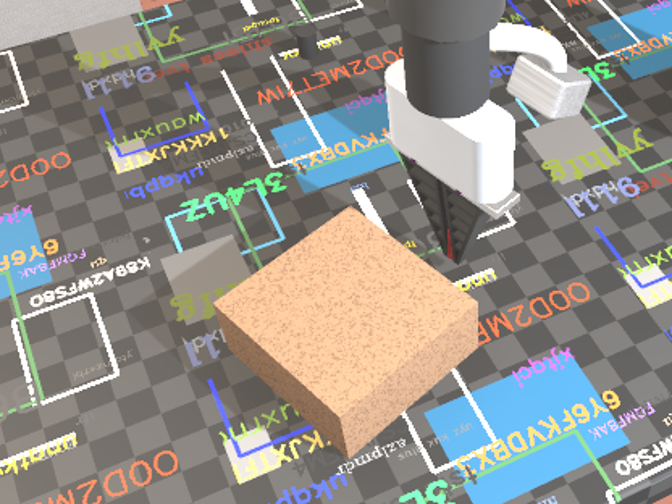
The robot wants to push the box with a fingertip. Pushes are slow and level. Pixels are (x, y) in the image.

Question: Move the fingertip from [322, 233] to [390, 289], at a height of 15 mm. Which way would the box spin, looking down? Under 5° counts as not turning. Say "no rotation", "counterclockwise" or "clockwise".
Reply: clockwise
